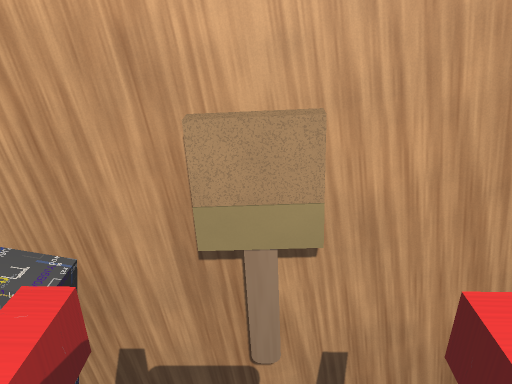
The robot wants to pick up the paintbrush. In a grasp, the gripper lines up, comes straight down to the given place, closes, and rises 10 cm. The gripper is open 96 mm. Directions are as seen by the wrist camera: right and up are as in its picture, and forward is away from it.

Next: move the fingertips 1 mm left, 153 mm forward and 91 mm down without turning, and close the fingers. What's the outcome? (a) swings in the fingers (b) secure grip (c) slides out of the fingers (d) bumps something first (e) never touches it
e

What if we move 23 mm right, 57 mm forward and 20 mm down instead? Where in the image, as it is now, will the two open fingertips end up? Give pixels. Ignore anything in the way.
(202, 322) and (439, 325)

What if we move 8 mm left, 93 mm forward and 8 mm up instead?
(149, 243) and (341, 245)
